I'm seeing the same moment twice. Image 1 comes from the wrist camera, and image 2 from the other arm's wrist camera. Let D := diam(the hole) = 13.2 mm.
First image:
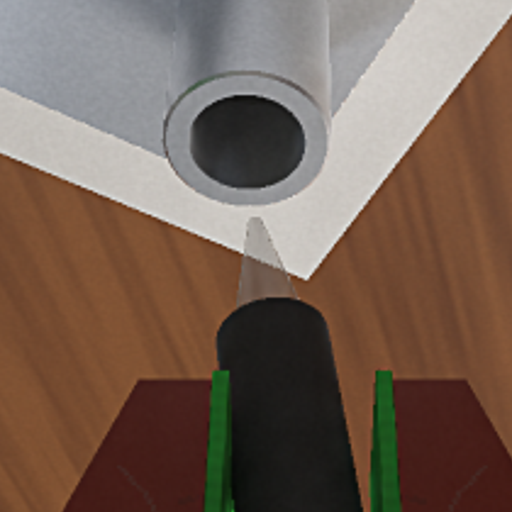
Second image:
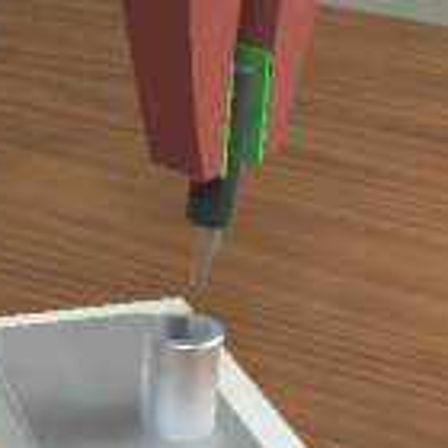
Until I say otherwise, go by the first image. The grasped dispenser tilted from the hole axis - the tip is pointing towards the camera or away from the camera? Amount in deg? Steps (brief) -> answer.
If it were straight, the grasped dispenser would be seen about 40° from end-on
It's seen about 40° from end-on
Its rear end leans 40 - 40 = 0°
Final answer: 0°
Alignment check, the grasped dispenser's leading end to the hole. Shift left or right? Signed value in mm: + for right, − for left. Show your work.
Tip at [255, 222], hole at [247, 143]
Gap along the axis ≈ 11.1 mm
Pushed straight in, it lands at [257, 158]
Its miss has a component of 11.3 px right
Scale that way ≈ 8.87 px/mm
Offset = 11.3 / 8.87 = 1.3 mm
Final answer: -1.3
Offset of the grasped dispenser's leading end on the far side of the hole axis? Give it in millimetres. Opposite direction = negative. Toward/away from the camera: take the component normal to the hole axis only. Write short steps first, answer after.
The first image: tip at [255, 222], hole at [247, 143]
The second image: tip at [197, 288], hole at [184, 328]
Let g be the gap along the axis, d the offset away from the first image's camera, and s the offset to the right in the first image
s ≈ 1.3 mm
In the first image it looks 8.3 mm out along the axis: 0.6 g + 0.8 d - 0.01 s = 8.3
In the second image it looks 9.7 mm out along the axis: 0.89 g - 0.3 d + 0.35 s = 9.7
Solving: g = 11.1 mm, d = 2.1 mm
Final answer: 2.1
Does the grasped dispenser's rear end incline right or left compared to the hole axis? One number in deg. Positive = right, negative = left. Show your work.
Tip at [255, 222]
30 mm back along its center line: [286, 432]
If it were straight, that would be at [247, 434]
The difference has a component of 39.2 px right
At about 10.92 px/mm, that's 39.2 / 10.92 = 3.6 mm
Its rear end leans asin(3.6 / 30) = 7° that way, so its tip points left
Final answer: 7
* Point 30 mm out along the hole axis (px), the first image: [237, 332]
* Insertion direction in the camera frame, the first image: [0.00, -0.70, 0.72]
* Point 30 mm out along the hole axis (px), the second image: [193, 214]
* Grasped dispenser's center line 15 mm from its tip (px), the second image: [206, 229]
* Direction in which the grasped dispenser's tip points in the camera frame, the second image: [-0.11, 0.92, 0.37]
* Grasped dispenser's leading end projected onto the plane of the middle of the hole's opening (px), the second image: [194, 329]
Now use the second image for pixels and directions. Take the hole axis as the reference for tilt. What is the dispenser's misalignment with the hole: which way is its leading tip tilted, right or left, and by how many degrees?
Left, 4 degrees
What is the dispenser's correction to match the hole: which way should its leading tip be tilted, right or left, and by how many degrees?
Right, 4 degrees
